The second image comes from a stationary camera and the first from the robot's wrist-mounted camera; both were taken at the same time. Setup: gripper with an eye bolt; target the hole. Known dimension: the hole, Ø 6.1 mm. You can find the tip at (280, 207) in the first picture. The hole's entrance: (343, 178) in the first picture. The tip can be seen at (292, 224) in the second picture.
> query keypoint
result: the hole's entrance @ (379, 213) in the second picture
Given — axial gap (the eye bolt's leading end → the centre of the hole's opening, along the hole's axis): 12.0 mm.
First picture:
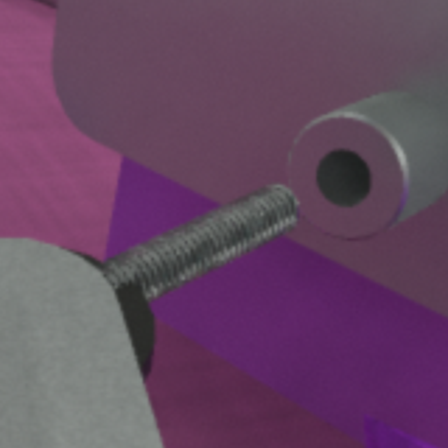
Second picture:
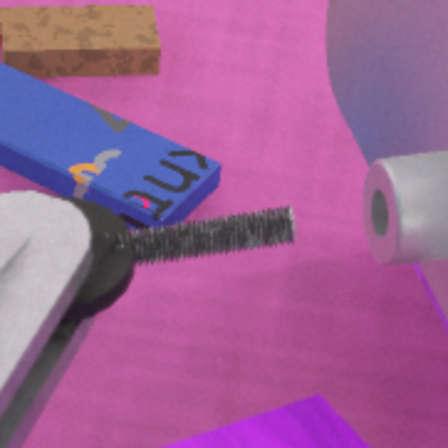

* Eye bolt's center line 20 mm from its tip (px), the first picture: (122, 284)
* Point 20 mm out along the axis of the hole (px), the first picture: (226, 234)
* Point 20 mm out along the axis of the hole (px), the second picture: (231, 233)
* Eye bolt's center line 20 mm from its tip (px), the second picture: (137, 248)
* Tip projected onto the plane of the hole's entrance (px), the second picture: (380, 212)
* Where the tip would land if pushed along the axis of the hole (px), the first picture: (346, 175)
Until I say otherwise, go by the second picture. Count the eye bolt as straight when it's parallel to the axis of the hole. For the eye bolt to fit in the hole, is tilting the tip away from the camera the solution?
Yes
